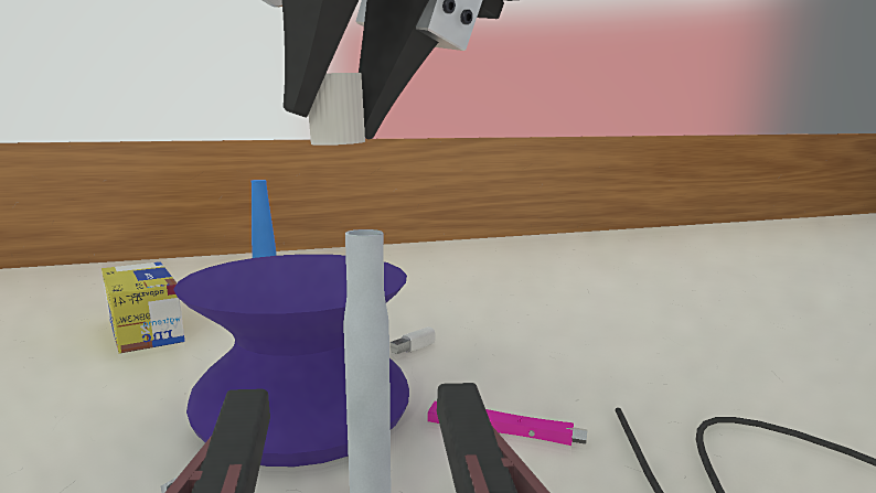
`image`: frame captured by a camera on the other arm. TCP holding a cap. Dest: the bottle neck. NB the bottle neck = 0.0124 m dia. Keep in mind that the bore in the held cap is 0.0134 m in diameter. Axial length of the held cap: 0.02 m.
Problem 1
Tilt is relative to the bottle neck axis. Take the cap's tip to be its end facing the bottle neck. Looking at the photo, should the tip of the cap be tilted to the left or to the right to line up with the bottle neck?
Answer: To the left.
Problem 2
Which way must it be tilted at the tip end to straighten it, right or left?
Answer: left
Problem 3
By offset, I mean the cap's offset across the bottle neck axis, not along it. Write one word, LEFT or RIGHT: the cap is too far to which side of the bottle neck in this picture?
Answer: LEFT
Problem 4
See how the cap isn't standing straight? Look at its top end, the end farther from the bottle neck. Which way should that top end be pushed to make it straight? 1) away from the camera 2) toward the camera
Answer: 1
